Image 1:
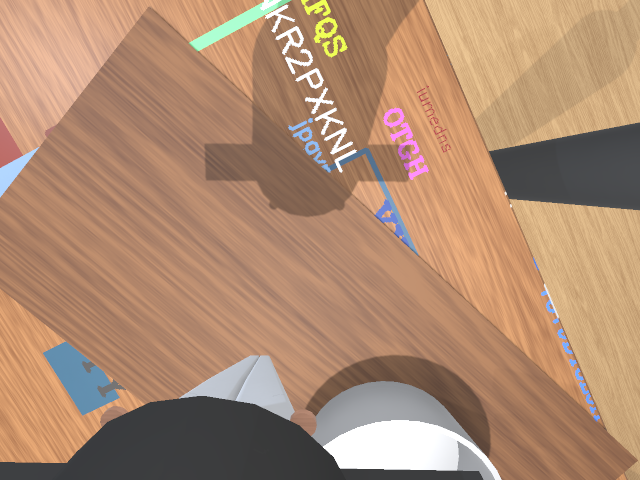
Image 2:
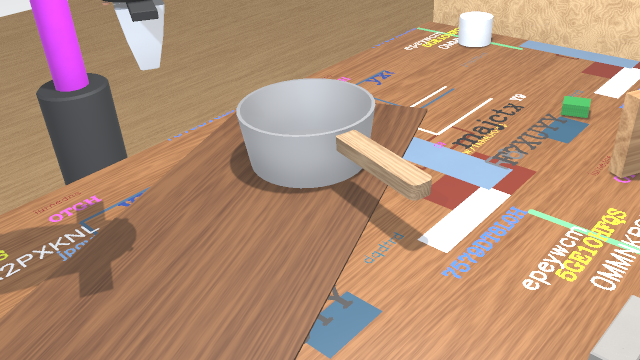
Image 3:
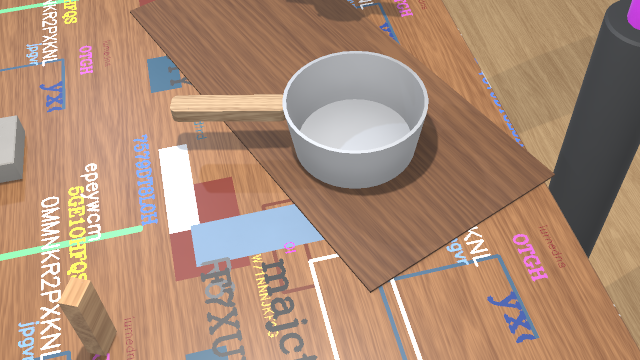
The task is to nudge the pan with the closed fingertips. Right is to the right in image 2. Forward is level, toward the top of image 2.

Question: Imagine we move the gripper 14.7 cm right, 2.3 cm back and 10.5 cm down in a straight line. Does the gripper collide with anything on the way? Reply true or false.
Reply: false
